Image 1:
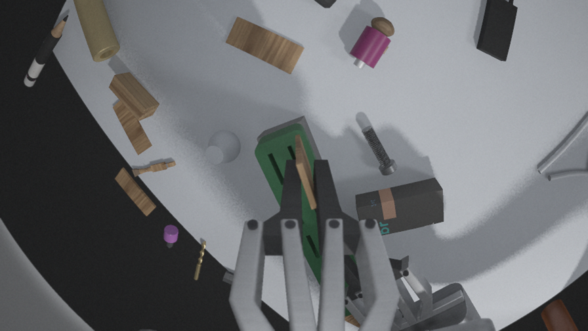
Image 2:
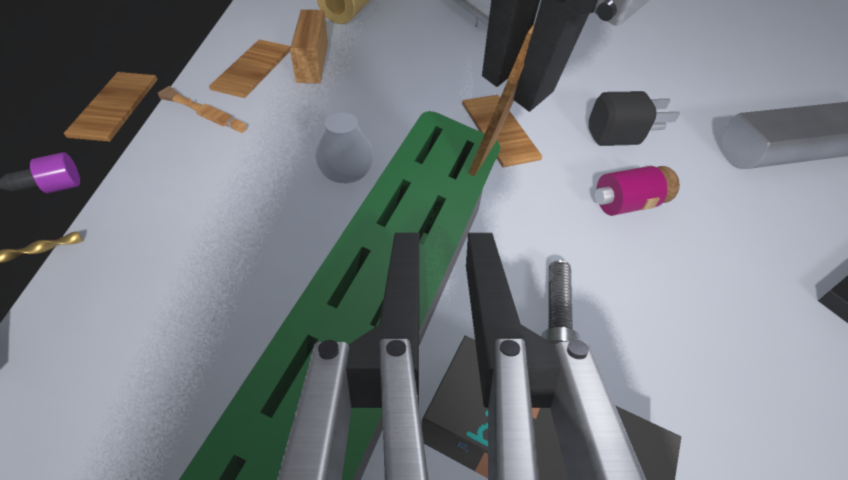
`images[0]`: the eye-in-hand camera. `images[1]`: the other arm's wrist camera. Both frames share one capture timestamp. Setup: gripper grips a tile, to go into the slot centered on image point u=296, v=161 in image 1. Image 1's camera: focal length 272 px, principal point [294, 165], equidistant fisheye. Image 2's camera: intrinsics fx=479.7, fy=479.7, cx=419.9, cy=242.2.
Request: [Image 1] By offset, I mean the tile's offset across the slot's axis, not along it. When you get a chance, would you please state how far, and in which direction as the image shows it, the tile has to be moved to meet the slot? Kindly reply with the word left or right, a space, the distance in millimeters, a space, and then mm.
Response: left 5 mm
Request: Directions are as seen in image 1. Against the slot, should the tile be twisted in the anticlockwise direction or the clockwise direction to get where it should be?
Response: anticlockwise
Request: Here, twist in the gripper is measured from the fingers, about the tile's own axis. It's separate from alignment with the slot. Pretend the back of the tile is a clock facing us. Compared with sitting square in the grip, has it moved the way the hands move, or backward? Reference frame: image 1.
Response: It has moved backward, 19°.
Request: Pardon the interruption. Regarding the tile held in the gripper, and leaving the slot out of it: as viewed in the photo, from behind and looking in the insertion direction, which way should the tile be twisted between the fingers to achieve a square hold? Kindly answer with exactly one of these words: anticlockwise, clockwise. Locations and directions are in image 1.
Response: clockwise
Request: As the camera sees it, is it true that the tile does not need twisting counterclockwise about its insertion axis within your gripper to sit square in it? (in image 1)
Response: Yes
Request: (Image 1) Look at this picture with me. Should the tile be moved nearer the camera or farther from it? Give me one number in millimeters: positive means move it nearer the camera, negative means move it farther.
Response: -7 mm
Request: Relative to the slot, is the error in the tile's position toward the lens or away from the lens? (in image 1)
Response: Toward the lens
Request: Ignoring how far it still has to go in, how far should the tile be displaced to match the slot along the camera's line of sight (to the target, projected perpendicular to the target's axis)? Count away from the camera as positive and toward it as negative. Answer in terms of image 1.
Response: +7 mm
